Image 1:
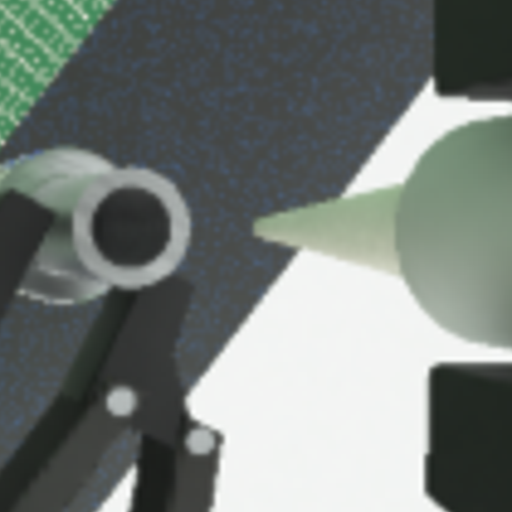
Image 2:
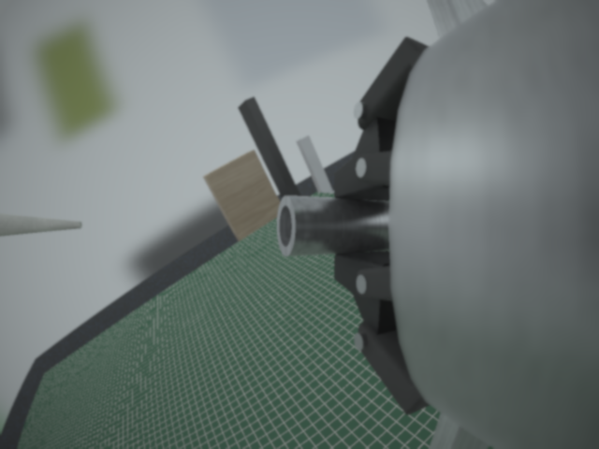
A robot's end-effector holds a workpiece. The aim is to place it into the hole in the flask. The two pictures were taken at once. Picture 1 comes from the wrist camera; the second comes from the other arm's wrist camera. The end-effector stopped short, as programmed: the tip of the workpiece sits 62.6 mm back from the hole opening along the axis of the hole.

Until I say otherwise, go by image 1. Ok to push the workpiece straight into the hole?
Yes. It's lined up and straight, so guide it straight in.
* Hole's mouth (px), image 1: [131, 227]
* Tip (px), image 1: [261, 227]
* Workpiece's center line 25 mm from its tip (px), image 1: [346, 229]
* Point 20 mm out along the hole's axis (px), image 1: [162, 228]
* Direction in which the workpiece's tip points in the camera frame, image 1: [-0.28, -0.01, 0.96]
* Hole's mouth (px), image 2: [285, 226]
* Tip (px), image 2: [80, 225]
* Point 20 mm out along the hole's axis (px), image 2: [218, 226]
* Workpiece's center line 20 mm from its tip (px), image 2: [31, 224]
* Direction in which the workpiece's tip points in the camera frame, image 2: [0.94, 0.00, 0.35]
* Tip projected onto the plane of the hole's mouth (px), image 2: [284, 225]
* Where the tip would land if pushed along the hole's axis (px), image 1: [134, 225]
